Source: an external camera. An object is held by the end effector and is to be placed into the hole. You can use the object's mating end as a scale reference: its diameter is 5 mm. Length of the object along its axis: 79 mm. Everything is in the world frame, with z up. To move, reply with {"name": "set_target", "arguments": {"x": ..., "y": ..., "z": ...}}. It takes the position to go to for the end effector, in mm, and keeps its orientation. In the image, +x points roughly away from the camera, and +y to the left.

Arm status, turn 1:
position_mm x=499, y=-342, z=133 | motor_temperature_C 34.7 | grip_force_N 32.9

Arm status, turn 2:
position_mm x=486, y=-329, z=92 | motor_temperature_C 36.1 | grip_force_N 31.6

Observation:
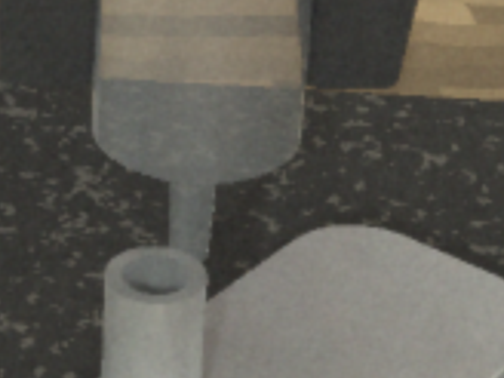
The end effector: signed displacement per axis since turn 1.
x=-13, y=13, z=-41
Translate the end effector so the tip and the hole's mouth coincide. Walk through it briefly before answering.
Now at x=486, y=-329, z=92
Move by x=-1, y=3, z=-3
x: 486 - 1 = 485
y: -329 + 3 = -326
z: 92 - 3 = 89
Answer: {"name": "set_target", "arguments": {"x": 485, "y": -326, "z": 89}}
